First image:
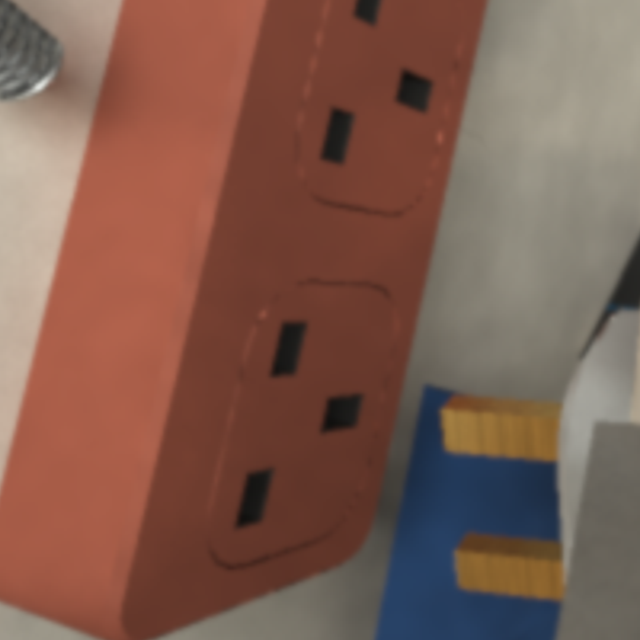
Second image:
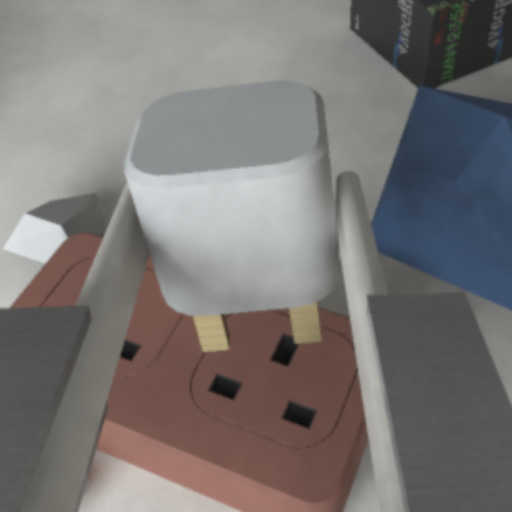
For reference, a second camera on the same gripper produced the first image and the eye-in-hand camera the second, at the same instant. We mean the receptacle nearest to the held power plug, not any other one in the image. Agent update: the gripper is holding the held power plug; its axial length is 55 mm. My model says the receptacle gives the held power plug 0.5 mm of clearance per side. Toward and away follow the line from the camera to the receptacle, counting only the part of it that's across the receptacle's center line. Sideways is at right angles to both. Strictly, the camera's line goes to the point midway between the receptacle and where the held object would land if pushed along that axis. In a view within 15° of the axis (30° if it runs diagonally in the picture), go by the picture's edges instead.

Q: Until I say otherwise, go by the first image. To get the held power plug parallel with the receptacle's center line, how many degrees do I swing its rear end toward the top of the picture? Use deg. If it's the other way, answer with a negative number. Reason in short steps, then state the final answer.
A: Leading end at (480, 455)
10 mm back along its center line: (545, 460)
If it were straight, that would be at (541, 471)
The difference has a component of 11.6 px toward the top of the picture
At about 7.25 px/mm, that's 11.6 / 7.25 = 1.6 mm
Its rear end leans asin(1.6 / 10) = 9° that way, so its leading end points toward the bottom of the picture
So: -9

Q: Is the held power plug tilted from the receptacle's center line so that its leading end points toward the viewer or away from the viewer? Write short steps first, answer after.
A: If it were straight, the held power plug would be seen about 65° from end-on
It's seen about 69° from end-on
Its rear end leans 69 - 65 = 4° away from the viewer, so its leading end points toward the viewer
So: Toward

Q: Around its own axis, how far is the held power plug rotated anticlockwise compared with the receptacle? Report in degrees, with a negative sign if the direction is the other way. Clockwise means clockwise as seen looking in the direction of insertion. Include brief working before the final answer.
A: Across its leading end, its midline runs from (472, 368) to (487, 536)
Matched to the receptacle, that would run from (488, 357) to (472, 554)
So it's rolled about 24° anticlockwise
So: 24

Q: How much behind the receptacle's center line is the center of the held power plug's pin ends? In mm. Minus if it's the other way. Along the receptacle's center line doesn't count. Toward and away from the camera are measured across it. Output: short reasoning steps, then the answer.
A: The first image: leading end at (480, 455), receptacle at (313, 417)
The second image: leading end at (262, 312), receptacle at (275, 371)
Let g be the gap along the axis, d the offset away from the first image's camera, and s the offset downward in the first image
s ≈ -1.0 mm
In the first image it looks 23.9 mm out along the axis: 0.83 g + 0.56 d = 23.9
In the second image it looks -2.0 mm across the axis (right is positive): 0.66 d + 0.75 s = -2.0
Solving: g = 30.1 mm, d = -1.9 mm
So: -1.9
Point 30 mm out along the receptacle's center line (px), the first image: (482, 463)
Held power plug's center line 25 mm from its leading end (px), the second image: (248, 236)
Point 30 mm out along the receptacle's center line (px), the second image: (270, 309)
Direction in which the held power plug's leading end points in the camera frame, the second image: [0.12, 0.80, 0.59]
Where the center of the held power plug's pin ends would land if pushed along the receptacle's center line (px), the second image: (268, 374)
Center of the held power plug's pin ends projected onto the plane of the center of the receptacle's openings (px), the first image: (309, 408)
